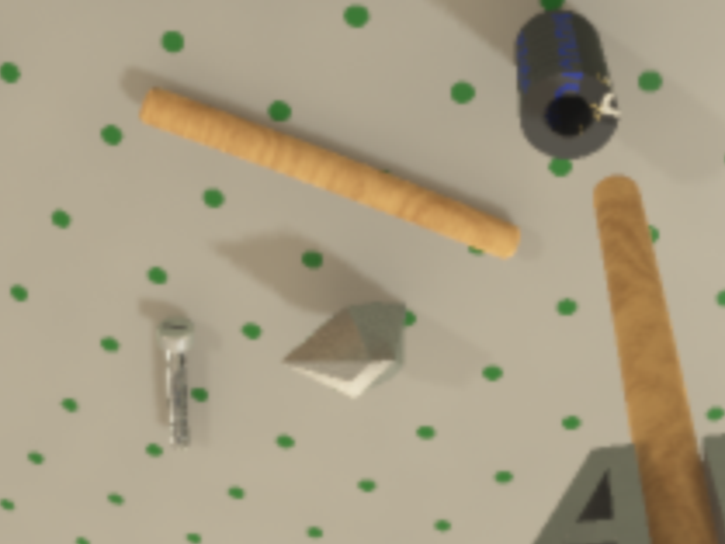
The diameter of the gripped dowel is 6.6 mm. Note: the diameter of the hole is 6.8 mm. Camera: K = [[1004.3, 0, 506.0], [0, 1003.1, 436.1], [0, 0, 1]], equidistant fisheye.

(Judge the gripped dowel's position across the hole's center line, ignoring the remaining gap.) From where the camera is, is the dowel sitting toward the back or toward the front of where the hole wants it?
back

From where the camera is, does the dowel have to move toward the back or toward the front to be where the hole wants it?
front

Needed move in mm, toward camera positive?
6.8 mm

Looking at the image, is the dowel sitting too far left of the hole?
No

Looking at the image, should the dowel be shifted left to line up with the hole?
Yes

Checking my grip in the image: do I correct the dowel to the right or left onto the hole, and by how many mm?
Left, 4.4 mm
